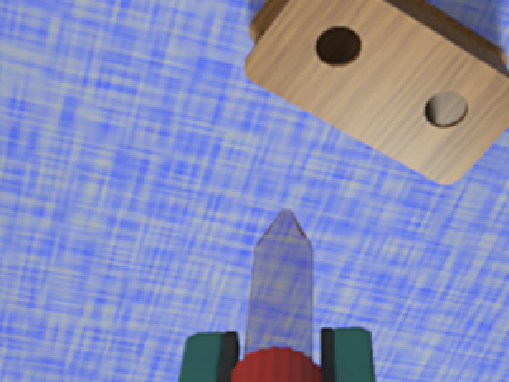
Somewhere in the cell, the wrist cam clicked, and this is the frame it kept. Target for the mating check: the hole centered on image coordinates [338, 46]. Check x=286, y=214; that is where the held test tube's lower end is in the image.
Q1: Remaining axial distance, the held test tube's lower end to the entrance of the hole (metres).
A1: 0.0448 m
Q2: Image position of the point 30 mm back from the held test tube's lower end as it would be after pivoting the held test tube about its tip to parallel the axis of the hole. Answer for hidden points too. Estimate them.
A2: x=284, y=349
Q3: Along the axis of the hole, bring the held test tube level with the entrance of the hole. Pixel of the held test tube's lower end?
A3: x=287, y=90
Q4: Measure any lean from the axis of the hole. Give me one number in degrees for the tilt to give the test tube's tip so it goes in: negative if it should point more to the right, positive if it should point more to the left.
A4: +2°
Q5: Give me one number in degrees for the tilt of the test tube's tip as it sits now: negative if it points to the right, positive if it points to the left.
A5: -2°
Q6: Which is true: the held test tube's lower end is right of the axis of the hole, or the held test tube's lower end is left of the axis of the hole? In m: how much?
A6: Left, 0.0141 m
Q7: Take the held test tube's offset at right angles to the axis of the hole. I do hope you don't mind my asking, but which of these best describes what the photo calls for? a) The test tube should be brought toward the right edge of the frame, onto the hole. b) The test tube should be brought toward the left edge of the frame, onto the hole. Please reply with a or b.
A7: a
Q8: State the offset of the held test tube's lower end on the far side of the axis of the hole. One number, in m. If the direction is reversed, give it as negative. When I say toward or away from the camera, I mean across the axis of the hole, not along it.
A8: 0.0124
